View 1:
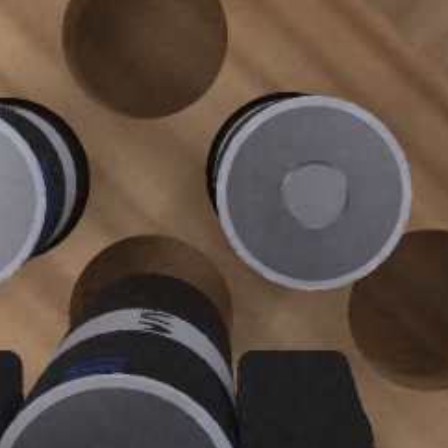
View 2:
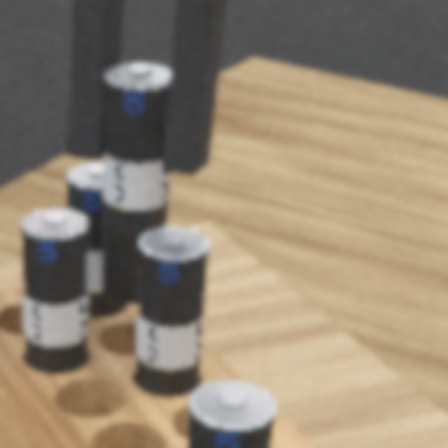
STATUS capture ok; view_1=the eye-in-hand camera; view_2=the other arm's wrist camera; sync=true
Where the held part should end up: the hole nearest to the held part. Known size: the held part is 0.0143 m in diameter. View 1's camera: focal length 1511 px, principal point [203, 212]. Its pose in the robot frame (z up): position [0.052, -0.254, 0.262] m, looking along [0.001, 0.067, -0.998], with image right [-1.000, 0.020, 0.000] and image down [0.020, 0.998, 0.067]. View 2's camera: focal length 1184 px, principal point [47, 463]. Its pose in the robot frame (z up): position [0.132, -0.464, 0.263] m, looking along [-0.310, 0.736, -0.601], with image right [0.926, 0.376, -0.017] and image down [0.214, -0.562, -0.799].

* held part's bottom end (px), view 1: [149, 353]
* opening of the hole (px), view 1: [151, 316]
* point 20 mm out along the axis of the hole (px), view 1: [142, 348]
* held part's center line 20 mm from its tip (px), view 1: [139, 397]
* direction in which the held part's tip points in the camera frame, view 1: [0.00, -0.07, 1.00]
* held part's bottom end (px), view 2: [132, 290]
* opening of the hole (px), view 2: [130, 338]
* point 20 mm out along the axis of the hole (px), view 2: [132, 262]
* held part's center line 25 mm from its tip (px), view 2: [136, 188]
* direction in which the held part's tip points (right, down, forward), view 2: [0.01, 0.80, 0.60]
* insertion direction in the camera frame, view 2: [0.02, 0.80, 0.60]
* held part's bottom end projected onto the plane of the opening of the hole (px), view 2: [131, 335]
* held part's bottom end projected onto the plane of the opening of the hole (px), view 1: [154, 333]

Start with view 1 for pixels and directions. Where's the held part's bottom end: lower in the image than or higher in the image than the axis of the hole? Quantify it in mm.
1.7 mm lower

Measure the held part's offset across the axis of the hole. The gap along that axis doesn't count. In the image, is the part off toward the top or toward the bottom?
Bottom

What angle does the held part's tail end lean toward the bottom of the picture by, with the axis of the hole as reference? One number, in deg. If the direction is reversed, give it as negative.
0

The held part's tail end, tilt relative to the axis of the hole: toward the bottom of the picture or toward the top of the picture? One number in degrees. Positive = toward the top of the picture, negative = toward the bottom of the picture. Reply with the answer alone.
0

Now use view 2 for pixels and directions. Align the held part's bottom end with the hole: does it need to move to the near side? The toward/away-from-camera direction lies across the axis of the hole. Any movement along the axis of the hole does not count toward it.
yes

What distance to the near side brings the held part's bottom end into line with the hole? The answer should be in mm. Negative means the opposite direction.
+1.7

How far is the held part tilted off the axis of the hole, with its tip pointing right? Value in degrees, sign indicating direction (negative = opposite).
0
